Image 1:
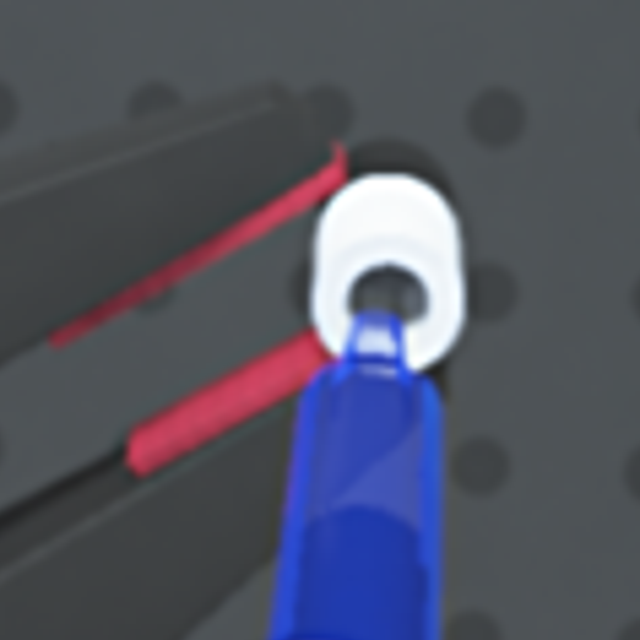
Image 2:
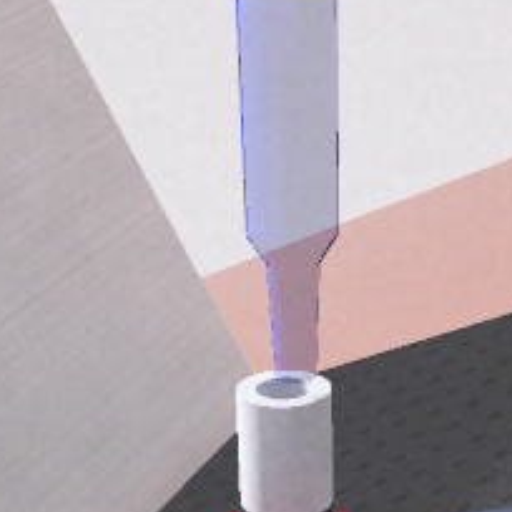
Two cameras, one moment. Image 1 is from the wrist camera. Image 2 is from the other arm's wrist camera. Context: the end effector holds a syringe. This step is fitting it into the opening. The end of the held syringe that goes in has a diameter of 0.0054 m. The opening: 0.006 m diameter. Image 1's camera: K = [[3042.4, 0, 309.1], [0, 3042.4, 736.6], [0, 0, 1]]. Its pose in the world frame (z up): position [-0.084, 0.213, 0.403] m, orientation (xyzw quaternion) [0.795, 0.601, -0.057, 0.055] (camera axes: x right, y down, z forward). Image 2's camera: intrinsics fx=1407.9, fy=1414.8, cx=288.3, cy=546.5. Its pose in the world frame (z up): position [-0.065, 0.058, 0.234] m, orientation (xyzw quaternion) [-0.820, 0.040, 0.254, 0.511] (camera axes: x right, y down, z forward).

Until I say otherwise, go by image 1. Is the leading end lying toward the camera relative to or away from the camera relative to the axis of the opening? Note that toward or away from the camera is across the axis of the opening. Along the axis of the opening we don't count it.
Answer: Away
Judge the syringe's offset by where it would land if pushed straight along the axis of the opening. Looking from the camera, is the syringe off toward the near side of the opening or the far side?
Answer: Far side
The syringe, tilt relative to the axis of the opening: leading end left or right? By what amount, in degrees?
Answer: Right, 1°
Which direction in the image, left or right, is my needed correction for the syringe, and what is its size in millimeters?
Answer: Right, 0.9 mm
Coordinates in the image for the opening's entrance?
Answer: [388, 303]
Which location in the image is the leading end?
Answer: [375, 341]
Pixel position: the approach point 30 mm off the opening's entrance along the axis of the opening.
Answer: [390, 464]
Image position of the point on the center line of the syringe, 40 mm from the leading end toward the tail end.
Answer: [359, 580]
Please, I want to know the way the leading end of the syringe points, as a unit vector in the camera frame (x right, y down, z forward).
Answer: [0.04, -0.45, 0.89]
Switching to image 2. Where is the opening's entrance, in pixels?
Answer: [283, 388]
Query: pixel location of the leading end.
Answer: [295, 375]
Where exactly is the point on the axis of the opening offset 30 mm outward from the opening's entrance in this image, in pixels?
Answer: [276, 94]
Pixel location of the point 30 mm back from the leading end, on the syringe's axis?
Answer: [288, 76]
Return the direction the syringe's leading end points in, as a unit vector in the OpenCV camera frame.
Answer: [0.03, 0.86, 0.50]
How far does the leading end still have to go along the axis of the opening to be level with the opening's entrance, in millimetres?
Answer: 2.1 mm
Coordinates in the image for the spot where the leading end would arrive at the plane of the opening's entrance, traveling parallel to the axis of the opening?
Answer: [296, 394]
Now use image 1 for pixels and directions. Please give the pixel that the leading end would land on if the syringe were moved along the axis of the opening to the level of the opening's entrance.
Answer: [375, 330]
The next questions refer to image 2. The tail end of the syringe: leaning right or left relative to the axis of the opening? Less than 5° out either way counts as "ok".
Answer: ok
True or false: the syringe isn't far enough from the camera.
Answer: True
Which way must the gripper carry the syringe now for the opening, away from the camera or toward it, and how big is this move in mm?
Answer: Away from the camera, 1.7 mm.
